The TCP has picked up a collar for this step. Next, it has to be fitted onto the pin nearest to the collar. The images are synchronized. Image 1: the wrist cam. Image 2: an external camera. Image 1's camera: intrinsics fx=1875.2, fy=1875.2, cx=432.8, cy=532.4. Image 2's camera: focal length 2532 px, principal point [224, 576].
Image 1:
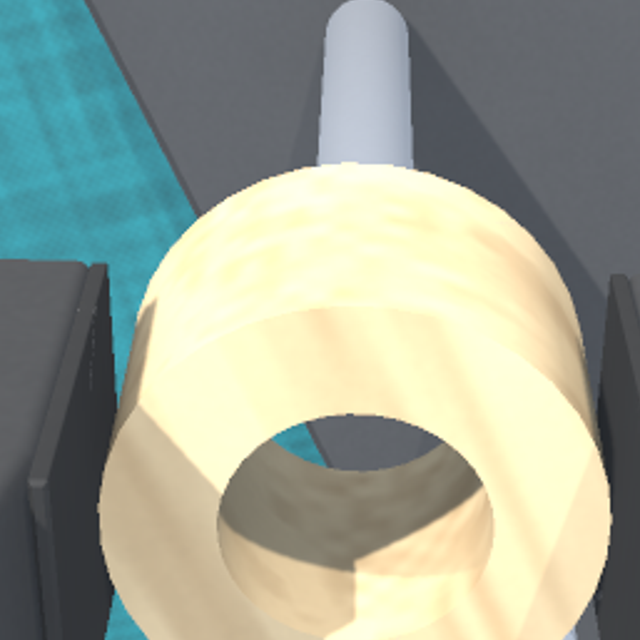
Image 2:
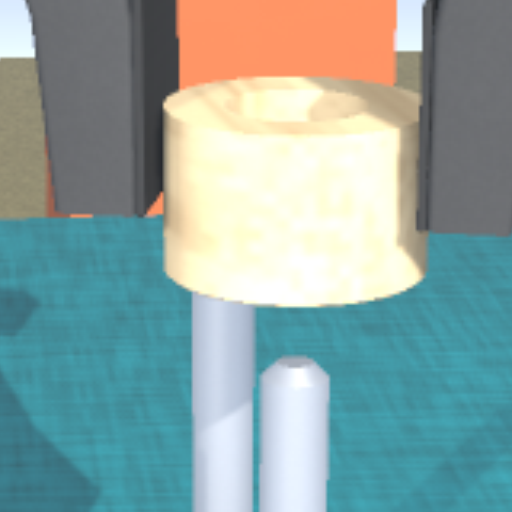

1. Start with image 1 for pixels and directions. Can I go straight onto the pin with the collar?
Yes. It's lined up and straight, so guide it straight on.
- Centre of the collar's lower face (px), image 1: [358, 369]
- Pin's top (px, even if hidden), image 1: [363, 318]
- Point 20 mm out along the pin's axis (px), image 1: [361, 478]
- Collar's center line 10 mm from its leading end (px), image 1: [357, 454]
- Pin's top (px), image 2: [295, 361]
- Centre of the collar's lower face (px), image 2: [295, 268]
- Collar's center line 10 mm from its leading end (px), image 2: [296, 178]
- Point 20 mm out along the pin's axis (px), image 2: [297, 185]
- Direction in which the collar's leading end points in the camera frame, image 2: [0.00, 0.92, 0.40]
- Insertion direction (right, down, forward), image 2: [0.00, 0.92, 0.39]
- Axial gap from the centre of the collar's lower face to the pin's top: 11.4 mm
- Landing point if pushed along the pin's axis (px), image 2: [293, 369]
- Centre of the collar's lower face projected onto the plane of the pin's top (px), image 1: [360, 285]
